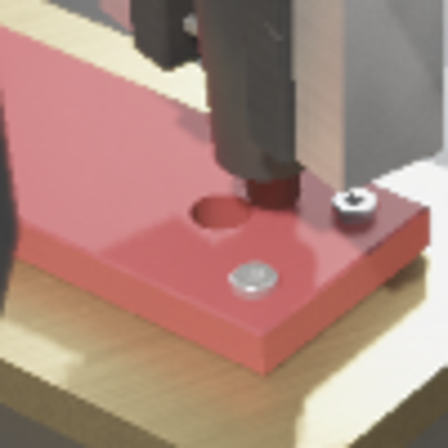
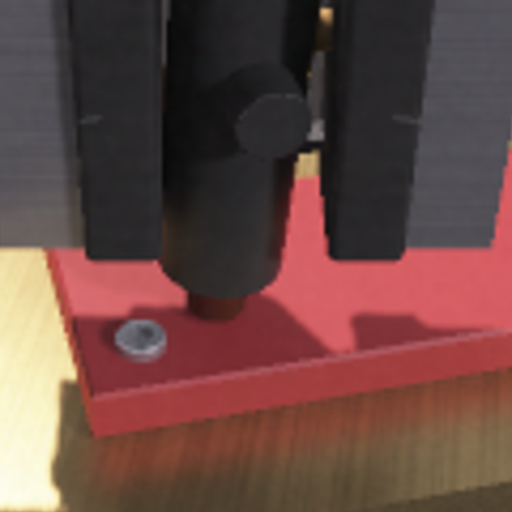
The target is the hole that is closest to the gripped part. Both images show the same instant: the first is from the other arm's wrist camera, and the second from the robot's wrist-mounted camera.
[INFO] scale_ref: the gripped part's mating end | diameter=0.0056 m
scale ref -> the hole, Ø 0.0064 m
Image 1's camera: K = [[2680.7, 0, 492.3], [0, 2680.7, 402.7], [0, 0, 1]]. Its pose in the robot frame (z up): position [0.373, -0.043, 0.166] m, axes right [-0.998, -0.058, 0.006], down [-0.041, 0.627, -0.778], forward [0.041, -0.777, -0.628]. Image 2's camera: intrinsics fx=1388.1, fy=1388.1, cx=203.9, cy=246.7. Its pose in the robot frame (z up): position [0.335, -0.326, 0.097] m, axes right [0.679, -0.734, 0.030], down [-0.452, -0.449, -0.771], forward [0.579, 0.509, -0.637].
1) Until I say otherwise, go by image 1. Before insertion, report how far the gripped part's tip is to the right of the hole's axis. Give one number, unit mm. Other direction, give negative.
5.4
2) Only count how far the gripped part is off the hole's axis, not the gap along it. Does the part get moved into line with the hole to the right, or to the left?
left
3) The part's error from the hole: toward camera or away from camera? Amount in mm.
Away from camera, 1.5 mm.
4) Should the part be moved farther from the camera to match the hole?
No
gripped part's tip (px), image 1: [274, 195]
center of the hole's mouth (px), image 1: [221, 211]
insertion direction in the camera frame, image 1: [-0.01, 0.78, 0.63]
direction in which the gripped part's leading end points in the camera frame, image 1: [0.03, 0.79, 0.61]
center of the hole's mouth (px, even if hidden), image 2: [232, 270]
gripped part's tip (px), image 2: [215, 303]
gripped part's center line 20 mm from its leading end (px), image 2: [232, 121]
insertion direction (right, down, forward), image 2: [-0.03, 0.77, 0.64]
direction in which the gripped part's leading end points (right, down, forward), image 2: [-0.07, 0.78, 0.62]
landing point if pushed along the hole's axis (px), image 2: [214, 307]
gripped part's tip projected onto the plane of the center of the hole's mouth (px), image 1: [274, 200]
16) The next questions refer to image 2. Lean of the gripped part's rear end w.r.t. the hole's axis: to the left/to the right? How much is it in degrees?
2.1° right
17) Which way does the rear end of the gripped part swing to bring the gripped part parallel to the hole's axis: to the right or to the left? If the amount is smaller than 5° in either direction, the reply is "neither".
neither
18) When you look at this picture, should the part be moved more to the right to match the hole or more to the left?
right
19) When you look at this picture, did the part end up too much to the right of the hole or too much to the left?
left
